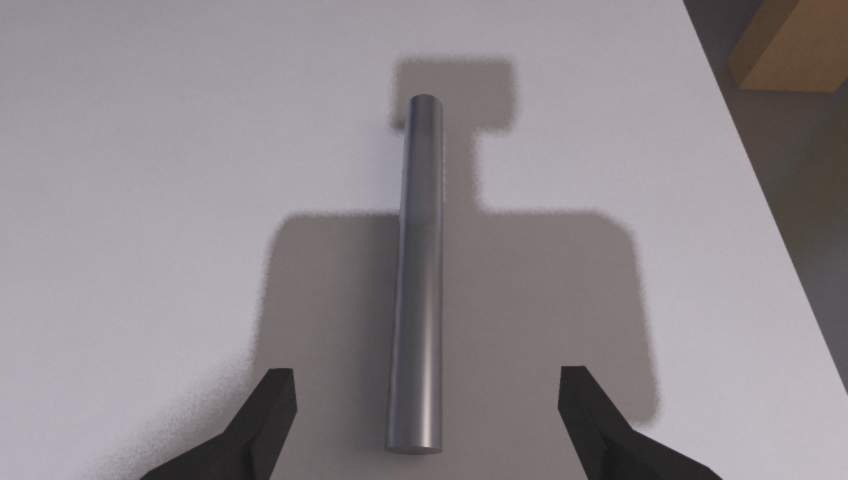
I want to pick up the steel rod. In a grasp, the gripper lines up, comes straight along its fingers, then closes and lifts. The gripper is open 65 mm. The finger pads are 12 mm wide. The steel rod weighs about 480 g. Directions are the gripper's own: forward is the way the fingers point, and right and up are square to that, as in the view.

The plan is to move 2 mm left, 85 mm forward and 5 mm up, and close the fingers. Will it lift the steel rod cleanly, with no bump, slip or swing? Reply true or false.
false

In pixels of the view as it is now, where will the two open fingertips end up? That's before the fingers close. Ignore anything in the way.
(345, 256) and (499, 254)

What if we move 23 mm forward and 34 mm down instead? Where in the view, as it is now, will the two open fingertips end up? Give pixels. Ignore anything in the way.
(325, 438) and (530, 436)

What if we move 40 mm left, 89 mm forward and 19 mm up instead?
(253, 223) and (407, 222)

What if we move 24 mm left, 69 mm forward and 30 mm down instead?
(290, 350) and (448, 348)
